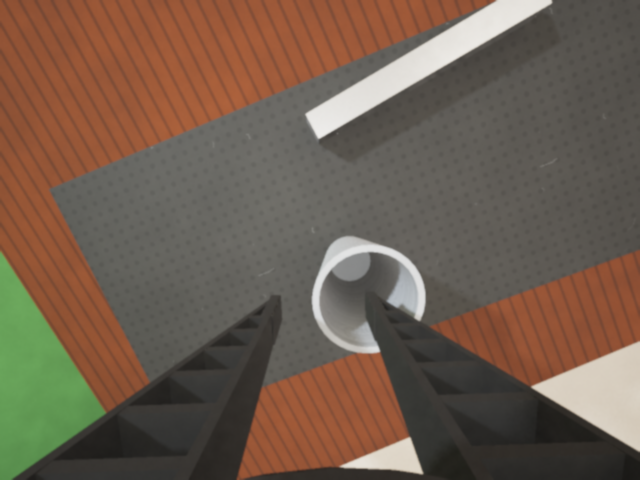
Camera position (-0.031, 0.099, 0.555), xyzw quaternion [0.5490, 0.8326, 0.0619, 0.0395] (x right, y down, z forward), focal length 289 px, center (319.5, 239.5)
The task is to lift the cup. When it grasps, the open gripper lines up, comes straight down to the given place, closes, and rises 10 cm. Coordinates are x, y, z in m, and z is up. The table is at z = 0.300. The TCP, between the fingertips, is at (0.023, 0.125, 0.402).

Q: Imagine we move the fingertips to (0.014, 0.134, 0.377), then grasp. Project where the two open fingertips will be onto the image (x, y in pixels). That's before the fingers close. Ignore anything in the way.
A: (306, 285) and (378, 282)

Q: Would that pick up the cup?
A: Yes.
